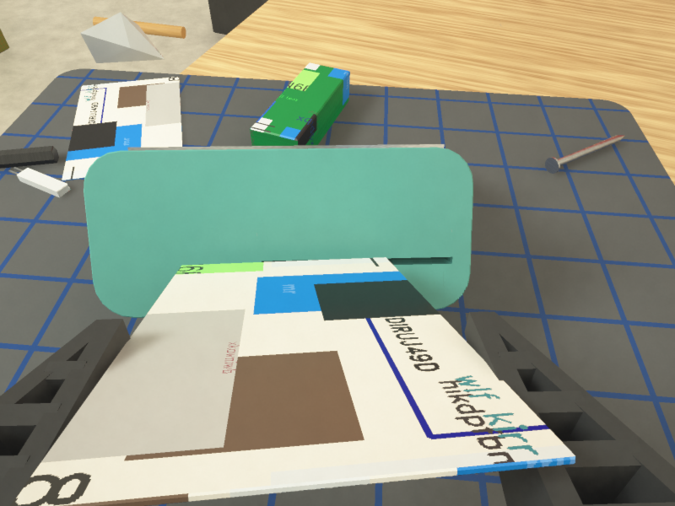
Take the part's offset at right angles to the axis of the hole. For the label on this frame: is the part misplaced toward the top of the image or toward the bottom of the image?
Top
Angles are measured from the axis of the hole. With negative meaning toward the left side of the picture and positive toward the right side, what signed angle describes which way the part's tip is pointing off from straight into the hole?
-5°
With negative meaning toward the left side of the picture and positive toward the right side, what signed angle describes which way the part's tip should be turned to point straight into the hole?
+5°
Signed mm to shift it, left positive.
-19.9 mm
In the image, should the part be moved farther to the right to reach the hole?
Yes
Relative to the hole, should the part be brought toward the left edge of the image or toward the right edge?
It should be brought toward the right edge.
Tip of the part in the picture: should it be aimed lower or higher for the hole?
lower
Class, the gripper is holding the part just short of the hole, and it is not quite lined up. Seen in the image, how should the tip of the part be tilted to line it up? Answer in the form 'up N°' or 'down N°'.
down 3°
